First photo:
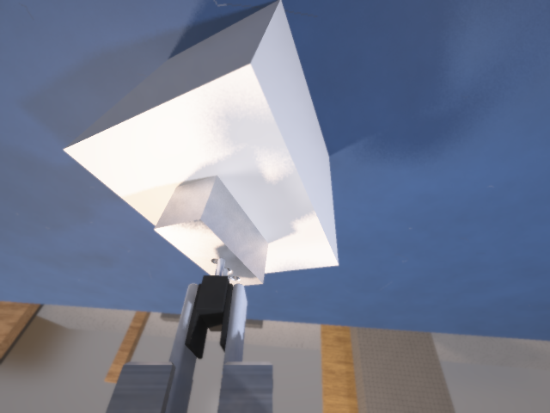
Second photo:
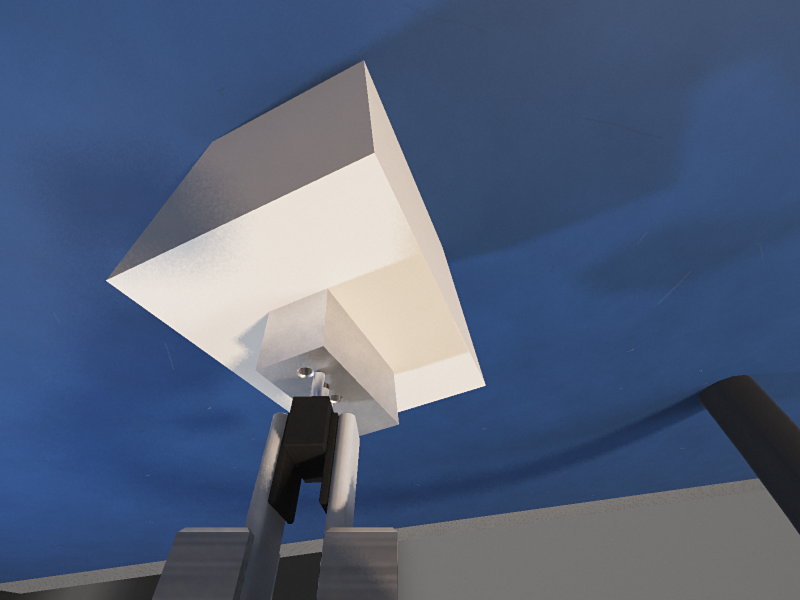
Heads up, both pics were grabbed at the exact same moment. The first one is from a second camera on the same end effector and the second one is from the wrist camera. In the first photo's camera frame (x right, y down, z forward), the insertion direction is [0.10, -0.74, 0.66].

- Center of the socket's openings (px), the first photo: (226, 270)
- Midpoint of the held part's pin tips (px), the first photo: (224, 269)
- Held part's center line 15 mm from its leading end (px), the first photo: (218, 304)
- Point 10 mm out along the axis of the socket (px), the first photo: (221, 292)
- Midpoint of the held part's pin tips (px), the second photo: (323, 390)
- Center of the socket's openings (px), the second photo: (321, 386)
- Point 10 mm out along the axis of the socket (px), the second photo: (318, 418)
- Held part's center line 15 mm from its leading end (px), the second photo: (316, 441)
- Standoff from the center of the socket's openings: 0.5 mm
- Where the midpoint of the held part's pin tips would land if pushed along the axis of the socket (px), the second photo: (323, 388)
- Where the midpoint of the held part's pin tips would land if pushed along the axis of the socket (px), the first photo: (224, 269)
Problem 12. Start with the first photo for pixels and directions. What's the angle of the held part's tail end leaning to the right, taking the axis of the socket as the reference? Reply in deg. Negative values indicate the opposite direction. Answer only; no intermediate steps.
4
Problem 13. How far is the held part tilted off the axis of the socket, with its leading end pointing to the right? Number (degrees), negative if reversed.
-4
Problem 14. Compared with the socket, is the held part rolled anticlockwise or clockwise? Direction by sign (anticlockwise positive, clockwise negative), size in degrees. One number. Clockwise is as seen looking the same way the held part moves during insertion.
-23
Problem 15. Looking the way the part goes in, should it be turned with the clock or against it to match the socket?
Against it
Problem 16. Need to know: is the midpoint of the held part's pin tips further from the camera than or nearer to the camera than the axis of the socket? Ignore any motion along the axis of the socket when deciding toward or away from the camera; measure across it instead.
Nearer
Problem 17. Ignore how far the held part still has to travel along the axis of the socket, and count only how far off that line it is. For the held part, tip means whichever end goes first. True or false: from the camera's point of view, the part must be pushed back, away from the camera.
True
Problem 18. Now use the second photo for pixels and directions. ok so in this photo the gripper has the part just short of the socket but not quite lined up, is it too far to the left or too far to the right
too far to the right
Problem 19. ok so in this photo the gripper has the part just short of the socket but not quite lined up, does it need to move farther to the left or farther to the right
farther to the left
